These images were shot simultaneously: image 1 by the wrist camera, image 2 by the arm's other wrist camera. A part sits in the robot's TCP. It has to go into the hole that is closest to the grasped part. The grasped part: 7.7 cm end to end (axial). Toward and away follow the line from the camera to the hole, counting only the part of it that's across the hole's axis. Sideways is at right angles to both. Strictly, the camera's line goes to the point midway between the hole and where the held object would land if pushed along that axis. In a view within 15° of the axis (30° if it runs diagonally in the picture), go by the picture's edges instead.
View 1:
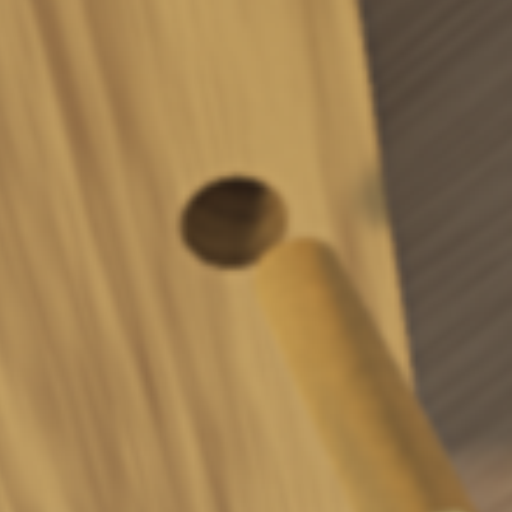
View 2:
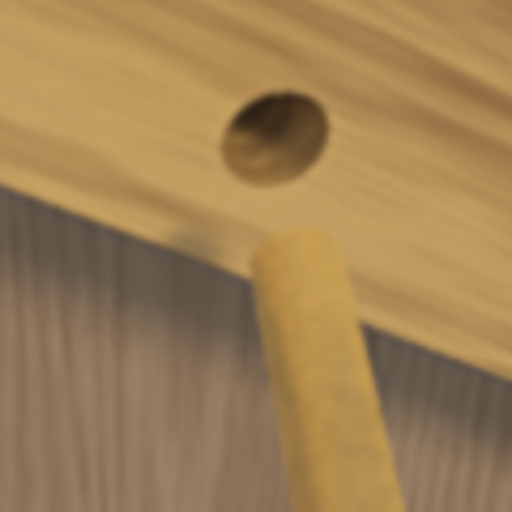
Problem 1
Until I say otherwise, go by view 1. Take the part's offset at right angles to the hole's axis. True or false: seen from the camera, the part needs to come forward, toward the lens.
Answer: False
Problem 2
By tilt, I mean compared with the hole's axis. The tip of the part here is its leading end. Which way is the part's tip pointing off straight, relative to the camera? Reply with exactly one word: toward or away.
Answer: toward
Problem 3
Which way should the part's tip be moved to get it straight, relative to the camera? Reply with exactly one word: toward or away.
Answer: away
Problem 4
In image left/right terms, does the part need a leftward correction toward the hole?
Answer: Yes
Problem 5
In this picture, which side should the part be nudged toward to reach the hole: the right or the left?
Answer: It should be nudged toward the left.
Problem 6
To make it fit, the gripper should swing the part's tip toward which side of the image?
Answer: Right
